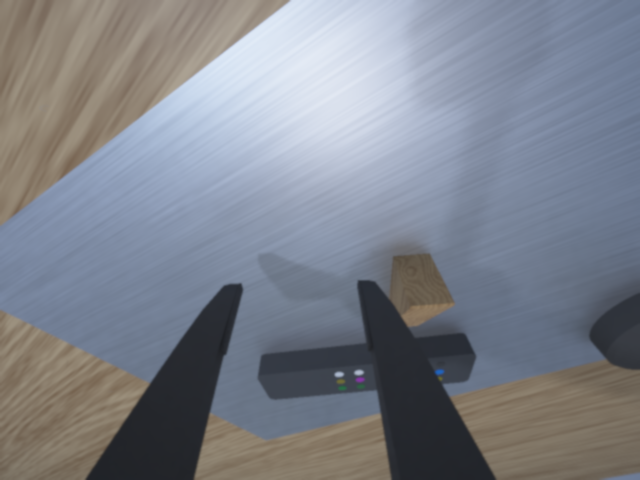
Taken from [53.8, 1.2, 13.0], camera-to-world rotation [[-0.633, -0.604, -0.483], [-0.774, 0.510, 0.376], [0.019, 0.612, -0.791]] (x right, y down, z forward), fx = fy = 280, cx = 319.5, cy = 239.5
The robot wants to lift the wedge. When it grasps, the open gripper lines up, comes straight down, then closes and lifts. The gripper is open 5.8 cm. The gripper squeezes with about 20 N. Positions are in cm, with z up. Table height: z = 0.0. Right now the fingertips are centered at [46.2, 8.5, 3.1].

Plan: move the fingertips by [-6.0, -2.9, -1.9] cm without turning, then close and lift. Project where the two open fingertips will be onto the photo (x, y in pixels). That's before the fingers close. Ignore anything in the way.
[354, 293] and [446, 291]

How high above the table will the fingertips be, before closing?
1.3 cm

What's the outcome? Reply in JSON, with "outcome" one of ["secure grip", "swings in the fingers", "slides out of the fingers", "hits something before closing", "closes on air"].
{"outcome": "secure grip"}

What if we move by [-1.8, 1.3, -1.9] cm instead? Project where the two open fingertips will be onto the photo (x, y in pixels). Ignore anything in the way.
[258, 287] and [353, 285]

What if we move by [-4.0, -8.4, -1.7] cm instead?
[420, 229] and [533, 226]

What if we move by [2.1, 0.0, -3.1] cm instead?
[224, 225] and [328, 222]
